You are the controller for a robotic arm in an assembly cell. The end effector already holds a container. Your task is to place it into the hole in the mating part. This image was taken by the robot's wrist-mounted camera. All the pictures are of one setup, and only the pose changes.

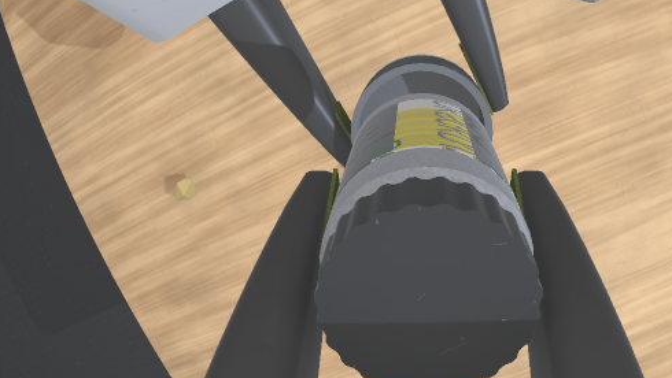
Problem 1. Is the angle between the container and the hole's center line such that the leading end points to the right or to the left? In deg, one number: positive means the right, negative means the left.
-1

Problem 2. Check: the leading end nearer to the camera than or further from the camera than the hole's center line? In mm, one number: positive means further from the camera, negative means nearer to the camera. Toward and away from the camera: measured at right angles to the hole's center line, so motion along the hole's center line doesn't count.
-3.0

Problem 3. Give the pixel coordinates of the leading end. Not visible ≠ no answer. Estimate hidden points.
[422, 160]

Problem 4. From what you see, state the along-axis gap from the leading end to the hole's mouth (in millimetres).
40.8 mm

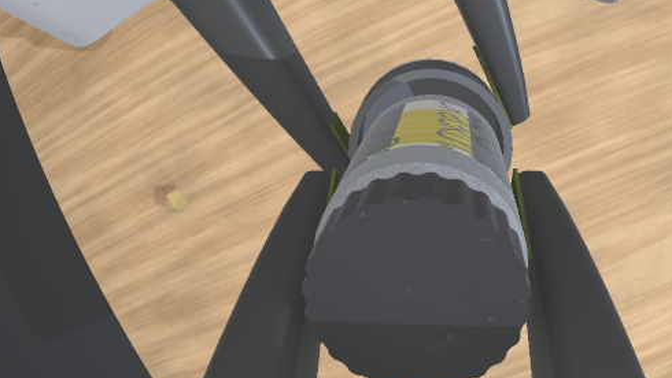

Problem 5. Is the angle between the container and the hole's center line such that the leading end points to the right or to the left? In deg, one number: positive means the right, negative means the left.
3

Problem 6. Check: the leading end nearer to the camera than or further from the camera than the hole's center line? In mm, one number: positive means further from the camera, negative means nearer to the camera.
-0.1

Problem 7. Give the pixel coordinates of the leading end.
[431, 162]

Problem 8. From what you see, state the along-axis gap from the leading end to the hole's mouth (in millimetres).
12.1 mm

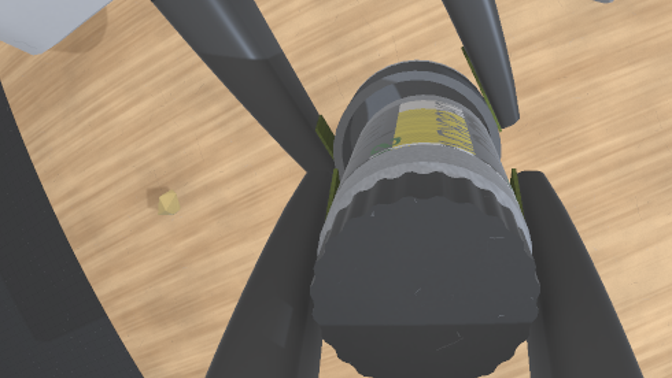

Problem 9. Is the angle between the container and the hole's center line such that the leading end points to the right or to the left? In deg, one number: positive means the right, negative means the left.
0

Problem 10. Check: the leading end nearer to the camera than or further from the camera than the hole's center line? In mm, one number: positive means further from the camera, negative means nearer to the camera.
0.1

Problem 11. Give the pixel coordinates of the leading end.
[424, 162]

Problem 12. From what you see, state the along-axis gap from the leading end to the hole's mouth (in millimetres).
7.6 mm

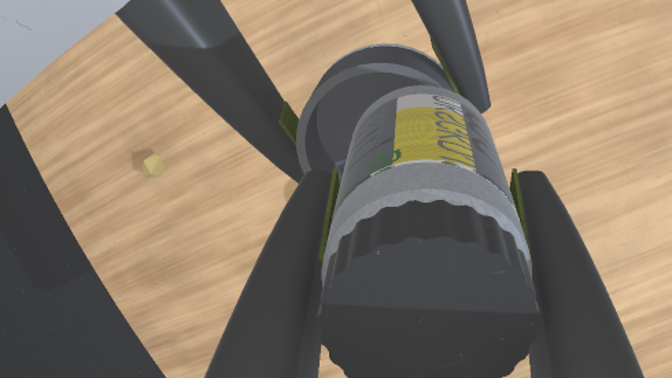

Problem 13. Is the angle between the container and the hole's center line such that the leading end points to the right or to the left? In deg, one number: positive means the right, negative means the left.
-1

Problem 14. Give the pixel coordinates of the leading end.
[421, 150]

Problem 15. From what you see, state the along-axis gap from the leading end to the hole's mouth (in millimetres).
2.4 mm

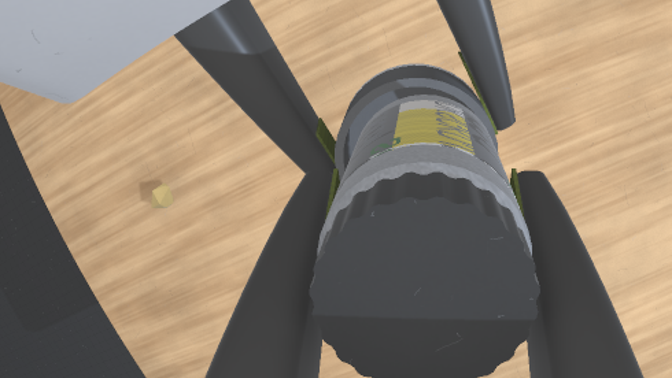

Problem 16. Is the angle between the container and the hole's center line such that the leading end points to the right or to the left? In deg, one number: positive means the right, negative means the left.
2

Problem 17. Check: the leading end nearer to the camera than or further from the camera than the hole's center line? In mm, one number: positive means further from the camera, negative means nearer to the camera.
-2.9

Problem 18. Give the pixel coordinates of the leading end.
[424, 162]

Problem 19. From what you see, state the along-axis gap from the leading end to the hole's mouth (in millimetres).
11.7 mm

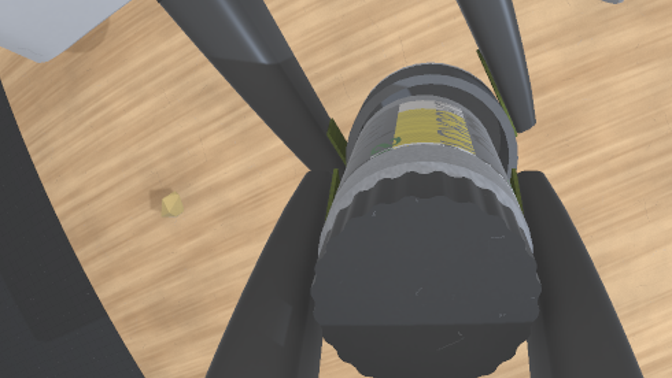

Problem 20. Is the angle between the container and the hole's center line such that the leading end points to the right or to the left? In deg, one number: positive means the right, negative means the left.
0

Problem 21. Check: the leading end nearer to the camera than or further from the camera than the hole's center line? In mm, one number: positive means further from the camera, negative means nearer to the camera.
-0.2

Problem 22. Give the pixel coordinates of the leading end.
[424, 162]

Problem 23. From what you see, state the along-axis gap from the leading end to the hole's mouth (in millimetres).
3.0 mm

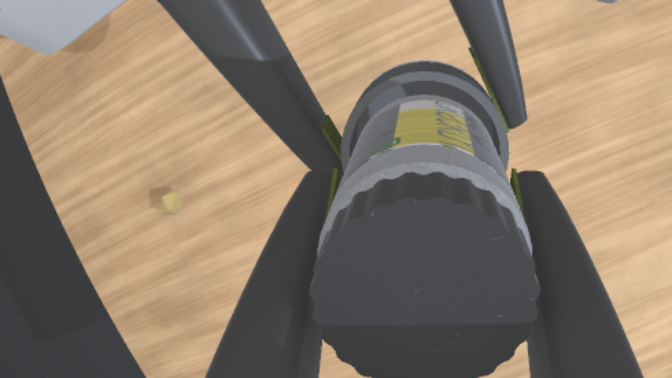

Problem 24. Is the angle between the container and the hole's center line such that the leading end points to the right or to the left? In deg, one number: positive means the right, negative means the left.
0

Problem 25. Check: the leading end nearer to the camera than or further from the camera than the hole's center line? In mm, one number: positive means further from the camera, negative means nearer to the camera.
0.0

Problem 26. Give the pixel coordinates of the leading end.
[424, 162]

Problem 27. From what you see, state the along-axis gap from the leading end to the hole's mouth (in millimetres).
7.2 mm

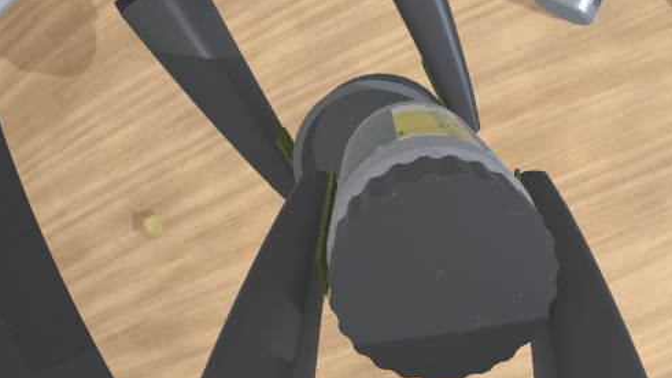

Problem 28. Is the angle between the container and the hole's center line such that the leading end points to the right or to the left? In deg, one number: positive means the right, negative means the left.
-5

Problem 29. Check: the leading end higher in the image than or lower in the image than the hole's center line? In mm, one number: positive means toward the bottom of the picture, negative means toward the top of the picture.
-0.2

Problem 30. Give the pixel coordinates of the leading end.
[412, 169]

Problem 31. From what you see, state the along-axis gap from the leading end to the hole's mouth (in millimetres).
6.5 mm
